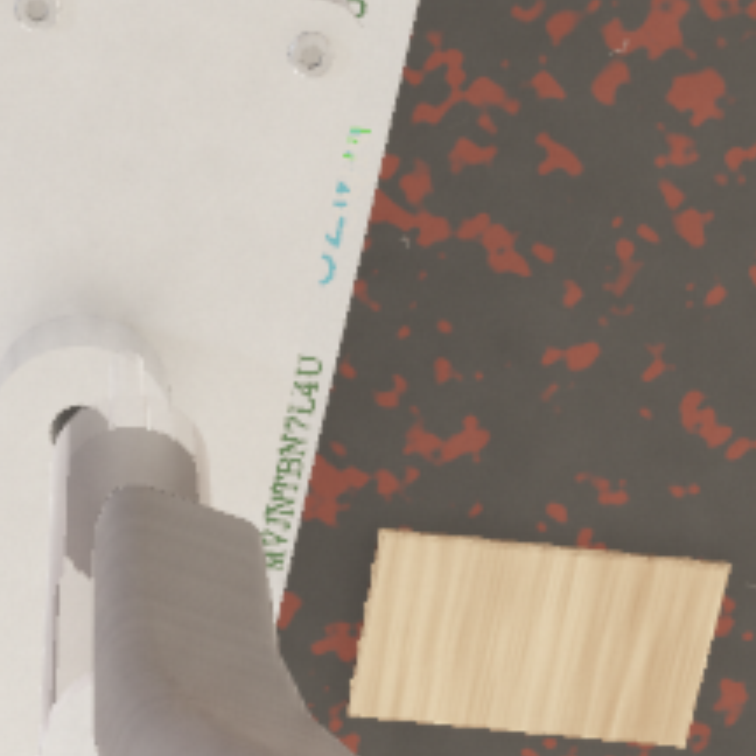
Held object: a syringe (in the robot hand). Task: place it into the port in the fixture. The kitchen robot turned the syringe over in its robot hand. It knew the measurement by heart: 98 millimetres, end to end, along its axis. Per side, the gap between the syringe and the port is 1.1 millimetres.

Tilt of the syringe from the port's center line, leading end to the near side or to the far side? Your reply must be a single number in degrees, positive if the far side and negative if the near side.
0

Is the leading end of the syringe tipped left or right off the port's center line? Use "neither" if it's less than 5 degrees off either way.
neither

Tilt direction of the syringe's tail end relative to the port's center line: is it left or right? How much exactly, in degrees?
0 degrees

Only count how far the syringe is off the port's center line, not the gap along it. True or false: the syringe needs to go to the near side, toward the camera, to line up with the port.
False

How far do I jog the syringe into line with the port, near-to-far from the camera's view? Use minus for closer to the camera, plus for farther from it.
+10.1 mm
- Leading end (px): (126, 365)
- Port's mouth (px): (80, 433)
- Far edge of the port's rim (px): (80, 461)
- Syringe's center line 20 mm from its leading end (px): (129, 449)
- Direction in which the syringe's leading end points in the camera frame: [-0.02, -0.42, 0.91]
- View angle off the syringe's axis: 22 degrees
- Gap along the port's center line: 6.6 mm
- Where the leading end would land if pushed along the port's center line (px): (126, 341)
